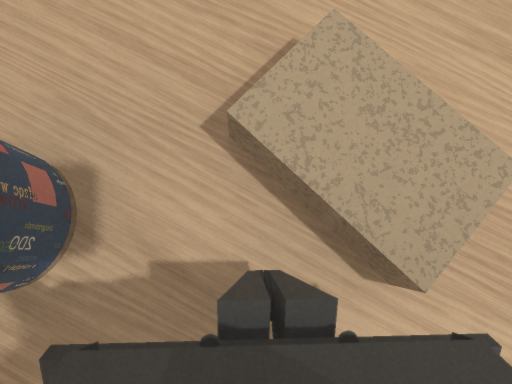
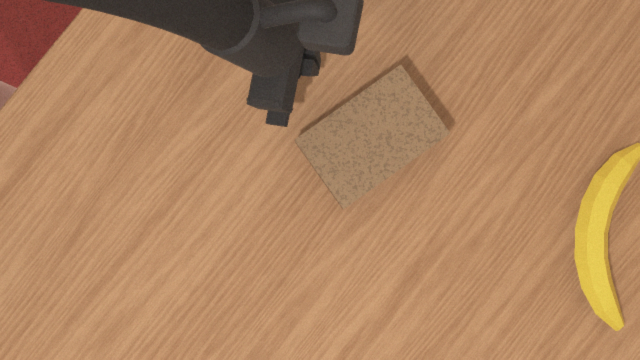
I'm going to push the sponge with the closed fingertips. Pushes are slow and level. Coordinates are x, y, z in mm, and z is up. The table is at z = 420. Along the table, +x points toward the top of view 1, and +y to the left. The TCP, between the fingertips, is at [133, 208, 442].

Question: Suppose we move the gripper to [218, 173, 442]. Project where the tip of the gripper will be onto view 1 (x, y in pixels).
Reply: [337, 89]

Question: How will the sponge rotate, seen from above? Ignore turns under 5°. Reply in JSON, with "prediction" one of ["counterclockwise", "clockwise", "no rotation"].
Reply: {"prediction": "clockwise"}
